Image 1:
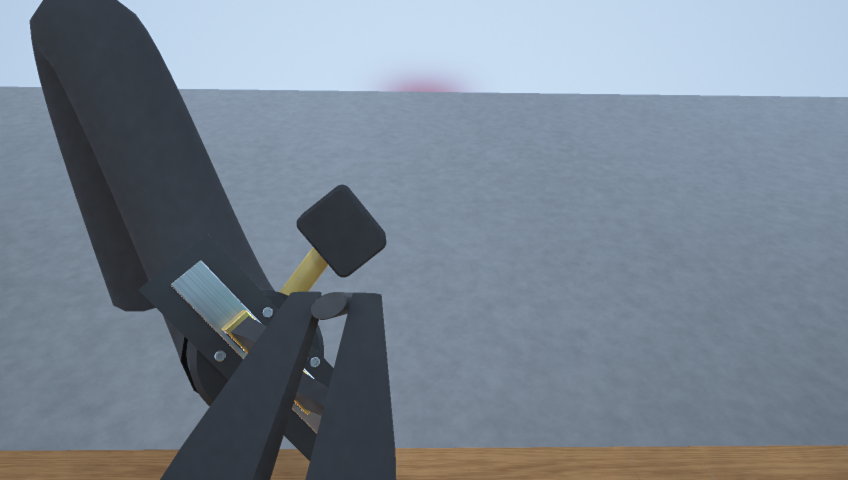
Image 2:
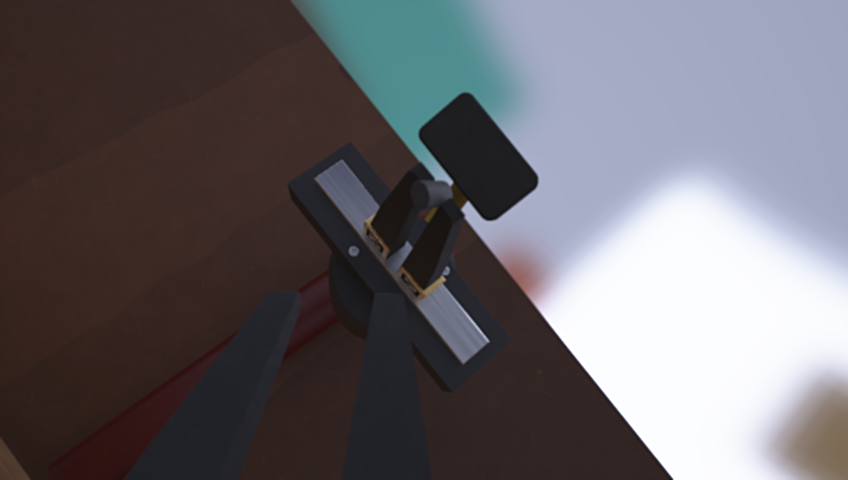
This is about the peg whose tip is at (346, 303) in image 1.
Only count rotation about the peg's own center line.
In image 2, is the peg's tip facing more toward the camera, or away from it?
Toward
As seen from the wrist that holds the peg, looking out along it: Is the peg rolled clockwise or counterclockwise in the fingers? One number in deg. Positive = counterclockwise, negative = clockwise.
28
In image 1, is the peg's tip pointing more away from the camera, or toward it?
Away
